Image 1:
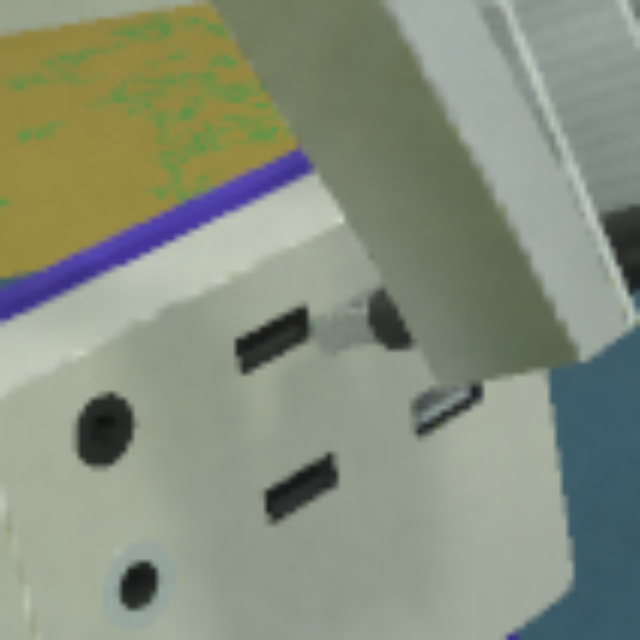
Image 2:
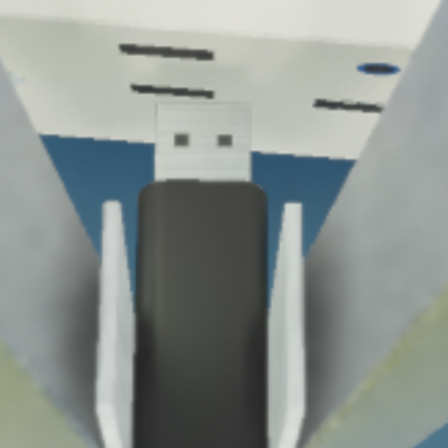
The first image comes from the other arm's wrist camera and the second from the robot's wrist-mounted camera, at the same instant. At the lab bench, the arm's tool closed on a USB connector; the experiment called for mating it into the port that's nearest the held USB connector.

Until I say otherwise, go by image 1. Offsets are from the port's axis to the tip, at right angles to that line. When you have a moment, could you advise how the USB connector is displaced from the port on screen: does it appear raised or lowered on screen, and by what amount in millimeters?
Raised, 4 mm
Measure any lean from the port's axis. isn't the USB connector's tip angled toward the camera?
no
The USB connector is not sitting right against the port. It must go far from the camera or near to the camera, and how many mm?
Near to the camera, by 4 mm.
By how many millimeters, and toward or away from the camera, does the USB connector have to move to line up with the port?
4 mm toward the camera.
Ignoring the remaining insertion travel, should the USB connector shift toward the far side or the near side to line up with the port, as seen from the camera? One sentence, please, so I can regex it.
It should shift toward the near side.
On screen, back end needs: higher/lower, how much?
Lower, 19°
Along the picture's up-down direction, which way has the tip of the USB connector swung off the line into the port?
Downward
